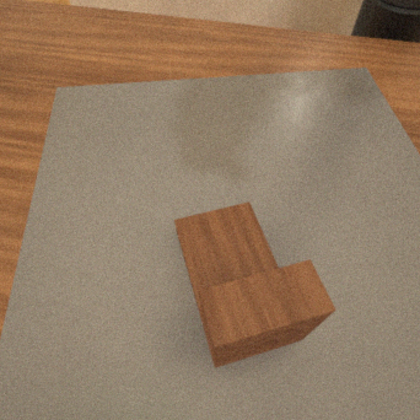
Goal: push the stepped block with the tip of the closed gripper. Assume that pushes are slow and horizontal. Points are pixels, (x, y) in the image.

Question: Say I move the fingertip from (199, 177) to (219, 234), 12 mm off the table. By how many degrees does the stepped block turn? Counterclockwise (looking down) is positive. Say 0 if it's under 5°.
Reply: 0
